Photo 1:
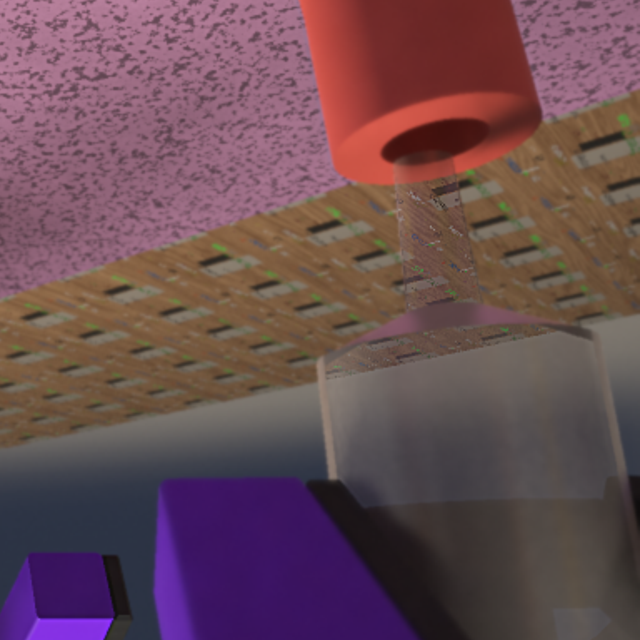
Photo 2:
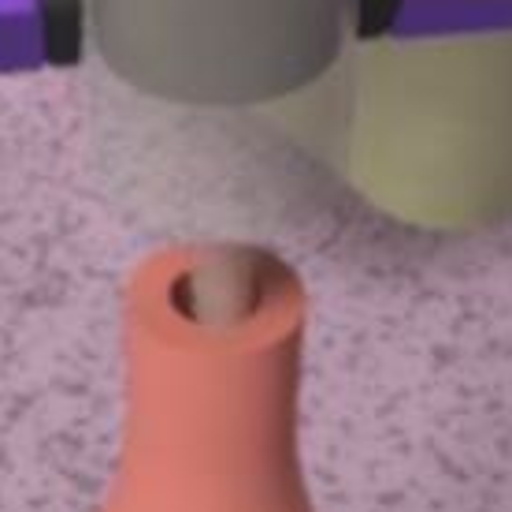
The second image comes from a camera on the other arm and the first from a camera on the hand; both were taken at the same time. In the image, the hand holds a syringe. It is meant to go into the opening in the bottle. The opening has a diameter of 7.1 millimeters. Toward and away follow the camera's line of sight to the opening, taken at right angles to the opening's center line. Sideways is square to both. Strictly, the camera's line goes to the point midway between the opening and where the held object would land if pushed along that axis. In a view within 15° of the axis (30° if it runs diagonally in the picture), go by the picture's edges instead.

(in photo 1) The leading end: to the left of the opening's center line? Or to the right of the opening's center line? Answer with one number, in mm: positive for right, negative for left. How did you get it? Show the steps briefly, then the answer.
Leading end at (422, 161), opening at (434, 142)
Gap along the axis ≈ 0.3 mm
Pushed straight in, it lands at (421, 157)
Its miss has a component of 15.9 px left
Scale that way ≈ 15.59 px/mm
Offset = 15.9 / 15.59 = 1.0 mm
So: -1.0

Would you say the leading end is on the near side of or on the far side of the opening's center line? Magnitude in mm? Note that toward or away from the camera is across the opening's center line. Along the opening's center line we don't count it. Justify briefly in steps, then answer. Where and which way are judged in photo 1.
Photo 1: leading end at (422, 161), opening at (434, 142)
Photo 2: leading end at (222, 311), opening at (215, 294)
Let g be the gap along the axis, d the offset away from photo 1's camera, and s the offset to the right in photo 1
s ≈ -1.0 mm
In photo 1 it looks 1.1 mm out along the axis: 0.92 g + 0.4 d = 1.1
In photo 2 it looks -1.2 mm out along the axis: 0.77 g - 0.5 d + 0.39 s = -1.2
Solving: g = 0.3 mm, d = 2.1 mm
So: Far side, 2.1 mm

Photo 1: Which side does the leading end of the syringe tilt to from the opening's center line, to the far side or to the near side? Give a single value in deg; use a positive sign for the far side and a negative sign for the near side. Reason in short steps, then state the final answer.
Leading end at (422, 161)
20 mm back along its center line: (464, 441)
If it were straight, that would be at (486, 438)
The difference has a component of 1.3 px to the far side
At about 2.26 px/mm, that's 1.3 / 2.26 = 0.6 mm
Its rear end leans asin(0.6 / 20) = 2° that way, so its leading end points to the near side
So: -2
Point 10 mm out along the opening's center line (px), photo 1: (466, 277)
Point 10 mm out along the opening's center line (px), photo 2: (219, 183)
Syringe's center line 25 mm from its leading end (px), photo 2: (218, 20)
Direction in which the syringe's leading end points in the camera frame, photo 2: [-0.02, 0.68, 0.73]
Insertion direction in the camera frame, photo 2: [-0.06, 0.72, 0.69]
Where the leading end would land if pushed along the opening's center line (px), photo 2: (222, 315)

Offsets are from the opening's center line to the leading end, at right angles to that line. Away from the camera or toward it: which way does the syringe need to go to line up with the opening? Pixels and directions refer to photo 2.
away
